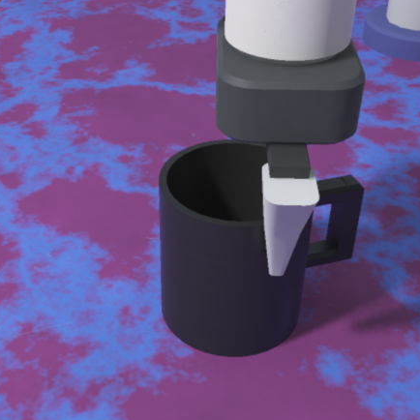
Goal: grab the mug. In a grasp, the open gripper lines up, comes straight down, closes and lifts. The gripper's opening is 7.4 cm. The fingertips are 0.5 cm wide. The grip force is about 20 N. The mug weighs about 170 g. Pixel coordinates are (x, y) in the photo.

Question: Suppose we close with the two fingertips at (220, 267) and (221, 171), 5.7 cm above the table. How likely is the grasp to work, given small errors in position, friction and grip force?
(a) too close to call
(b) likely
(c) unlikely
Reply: b
